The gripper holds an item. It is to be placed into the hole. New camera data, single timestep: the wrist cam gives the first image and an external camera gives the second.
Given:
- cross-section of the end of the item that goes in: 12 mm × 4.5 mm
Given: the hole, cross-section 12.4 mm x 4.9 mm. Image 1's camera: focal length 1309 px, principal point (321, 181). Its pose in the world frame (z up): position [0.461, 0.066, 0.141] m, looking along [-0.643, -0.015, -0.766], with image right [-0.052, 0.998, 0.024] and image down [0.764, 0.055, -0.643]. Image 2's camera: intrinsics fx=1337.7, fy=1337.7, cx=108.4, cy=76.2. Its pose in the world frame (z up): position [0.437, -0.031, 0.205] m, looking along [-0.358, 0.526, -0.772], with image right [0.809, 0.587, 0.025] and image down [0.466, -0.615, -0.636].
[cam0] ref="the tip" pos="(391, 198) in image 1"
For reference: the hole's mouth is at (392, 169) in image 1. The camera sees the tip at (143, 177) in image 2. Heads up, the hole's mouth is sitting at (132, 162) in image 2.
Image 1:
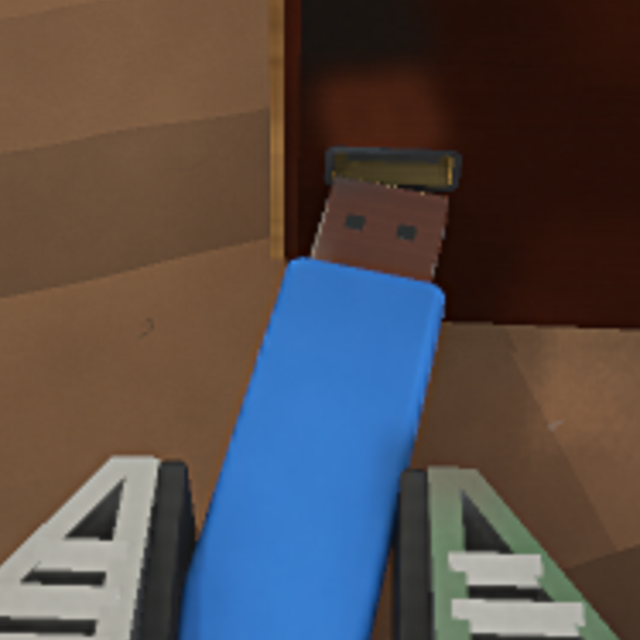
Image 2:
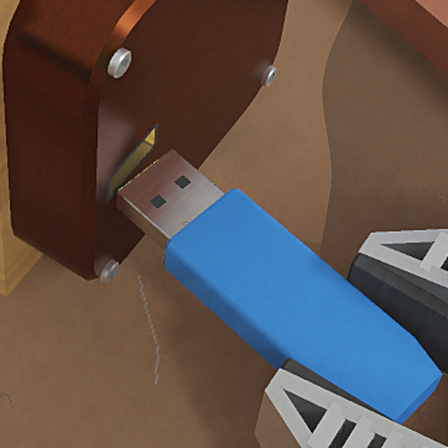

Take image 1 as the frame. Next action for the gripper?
Swing the item's tail end 12° right, pivoting on its tip. Shift the item 2.1 mm towards the camera. Then push it straight in.
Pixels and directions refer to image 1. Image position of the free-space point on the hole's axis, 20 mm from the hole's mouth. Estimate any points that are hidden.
(392, 330)
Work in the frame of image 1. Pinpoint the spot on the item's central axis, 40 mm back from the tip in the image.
(294, 552)
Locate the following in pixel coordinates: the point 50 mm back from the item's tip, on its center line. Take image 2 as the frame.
(395, 397)
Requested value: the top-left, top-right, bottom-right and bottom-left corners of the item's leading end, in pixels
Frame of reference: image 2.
(116, 190), (172, 147), (170, 164), (115, 207)
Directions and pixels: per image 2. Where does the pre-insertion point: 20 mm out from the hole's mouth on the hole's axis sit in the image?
(242, 226)
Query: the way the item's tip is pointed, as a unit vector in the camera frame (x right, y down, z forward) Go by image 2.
[-0.68, -0.58, 0.45]
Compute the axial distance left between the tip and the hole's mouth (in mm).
2.3 mm
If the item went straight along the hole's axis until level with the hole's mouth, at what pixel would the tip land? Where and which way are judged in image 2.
(131, 170)
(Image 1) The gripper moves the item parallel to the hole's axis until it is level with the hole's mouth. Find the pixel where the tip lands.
(391, 181)
